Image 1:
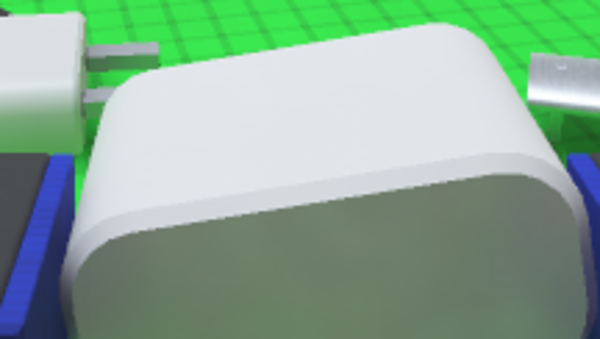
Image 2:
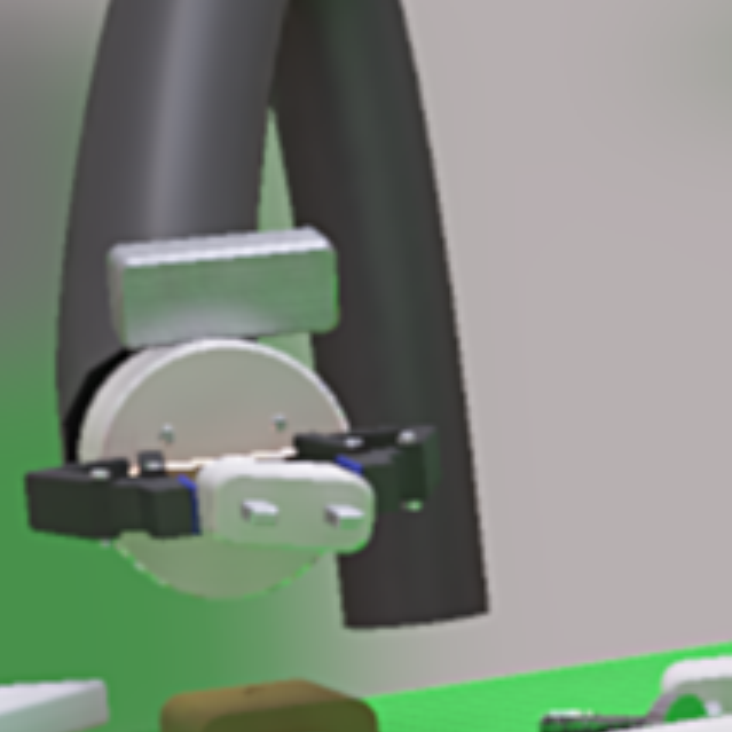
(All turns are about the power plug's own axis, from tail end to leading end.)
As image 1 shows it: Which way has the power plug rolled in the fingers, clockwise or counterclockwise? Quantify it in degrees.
10.0° counterclockwise
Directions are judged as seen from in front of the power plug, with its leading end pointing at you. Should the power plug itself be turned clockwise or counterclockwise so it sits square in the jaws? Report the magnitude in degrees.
10.0° counterclockwise
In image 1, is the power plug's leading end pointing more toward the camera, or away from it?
away
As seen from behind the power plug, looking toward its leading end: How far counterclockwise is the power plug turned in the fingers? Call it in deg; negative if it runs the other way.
10.0
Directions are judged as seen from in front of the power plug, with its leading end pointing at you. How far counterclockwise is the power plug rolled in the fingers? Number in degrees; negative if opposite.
-10.0
